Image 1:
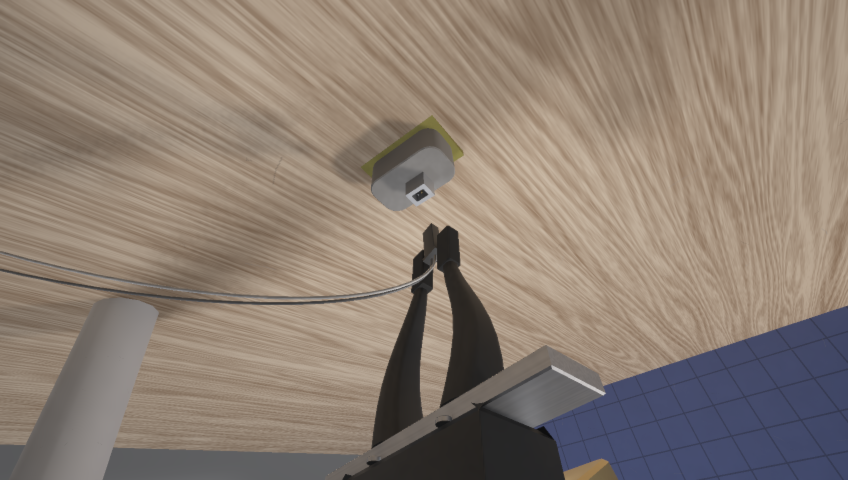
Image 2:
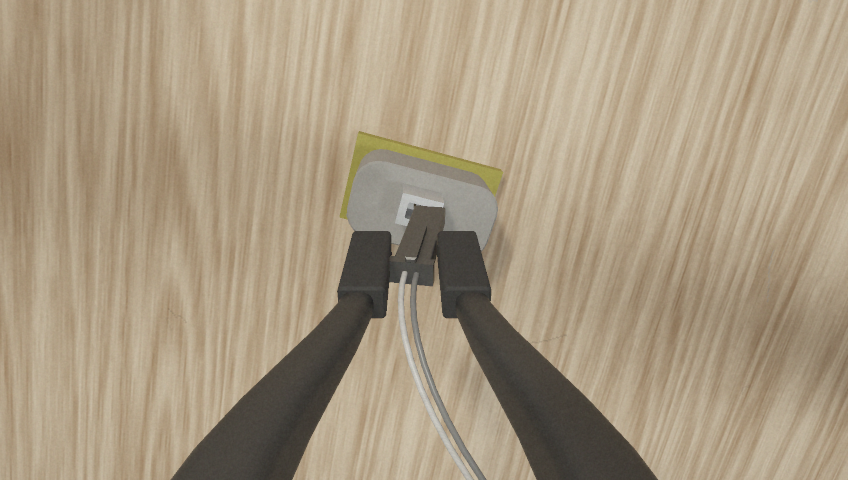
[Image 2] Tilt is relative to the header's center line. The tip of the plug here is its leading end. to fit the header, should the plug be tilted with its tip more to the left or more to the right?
left
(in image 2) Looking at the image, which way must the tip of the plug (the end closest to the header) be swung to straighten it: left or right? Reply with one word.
left
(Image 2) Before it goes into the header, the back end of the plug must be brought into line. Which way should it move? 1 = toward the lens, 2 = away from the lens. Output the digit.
1
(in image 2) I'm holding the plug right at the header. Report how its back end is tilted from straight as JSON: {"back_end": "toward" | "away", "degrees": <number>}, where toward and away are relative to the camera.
{"back_end": "away", "degrees": 7}
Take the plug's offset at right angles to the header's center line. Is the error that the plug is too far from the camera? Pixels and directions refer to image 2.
No
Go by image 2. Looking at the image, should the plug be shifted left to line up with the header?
Yes
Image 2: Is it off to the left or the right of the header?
right
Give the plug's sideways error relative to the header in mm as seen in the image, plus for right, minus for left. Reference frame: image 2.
+3 mm
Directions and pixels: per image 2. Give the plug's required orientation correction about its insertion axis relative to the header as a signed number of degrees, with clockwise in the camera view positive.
15°
